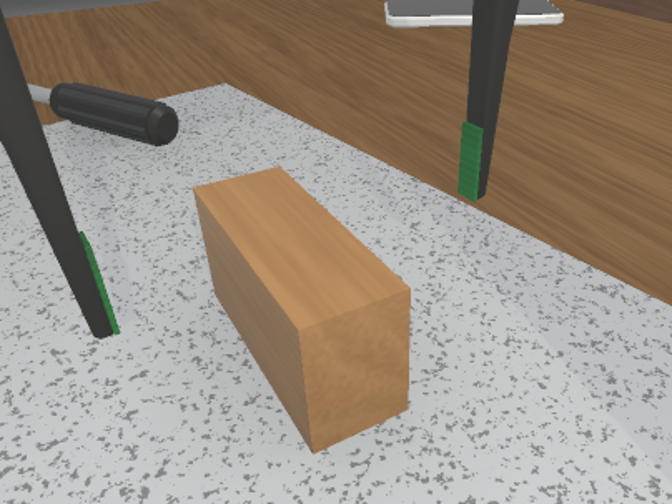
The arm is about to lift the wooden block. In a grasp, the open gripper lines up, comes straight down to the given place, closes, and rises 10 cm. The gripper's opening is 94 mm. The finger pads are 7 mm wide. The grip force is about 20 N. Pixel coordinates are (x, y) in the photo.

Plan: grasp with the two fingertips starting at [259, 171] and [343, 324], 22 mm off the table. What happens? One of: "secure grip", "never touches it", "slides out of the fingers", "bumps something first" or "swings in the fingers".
bumps something first
